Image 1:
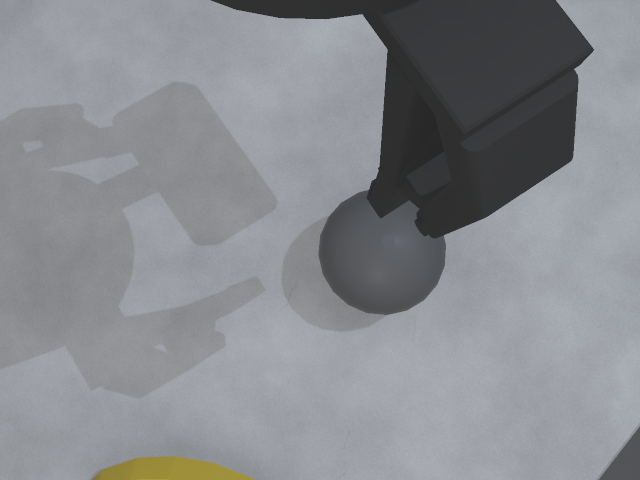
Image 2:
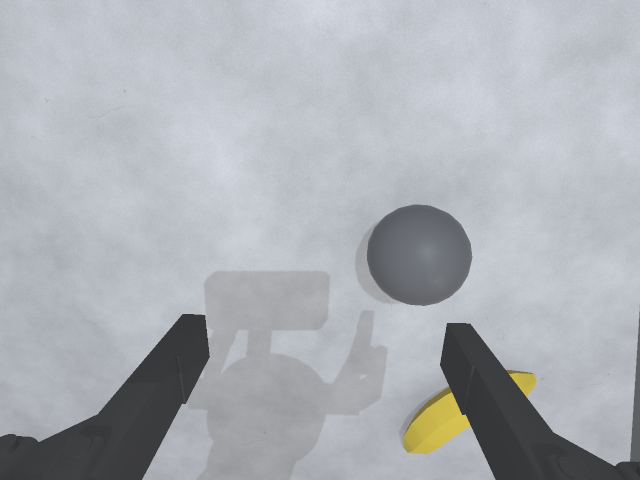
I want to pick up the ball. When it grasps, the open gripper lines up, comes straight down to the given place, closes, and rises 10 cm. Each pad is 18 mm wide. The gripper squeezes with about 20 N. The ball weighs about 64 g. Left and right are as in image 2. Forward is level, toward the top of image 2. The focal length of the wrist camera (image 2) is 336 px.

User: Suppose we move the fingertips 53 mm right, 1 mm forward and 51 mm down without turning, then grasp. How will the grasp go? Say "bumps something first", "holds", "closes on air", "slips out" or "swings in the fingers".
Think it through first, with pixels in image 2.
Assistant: Open fingertips: (349, 274) and (519, 279)
Their height above the table: 64 mm
Way in: clear.
Between the pads: nothing. They close 5 mm short of it.
Answer: closes on air
